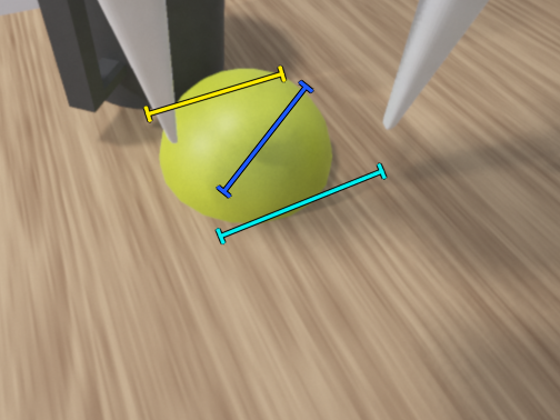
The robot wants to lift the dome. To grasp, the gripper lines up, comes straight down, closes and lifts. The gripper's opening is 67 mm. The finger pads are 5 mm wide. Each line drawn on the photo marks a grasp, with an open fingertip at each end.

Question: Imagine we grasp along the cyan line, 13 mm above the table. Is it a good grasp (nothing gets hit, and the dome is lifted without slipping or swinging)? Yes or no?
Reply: No
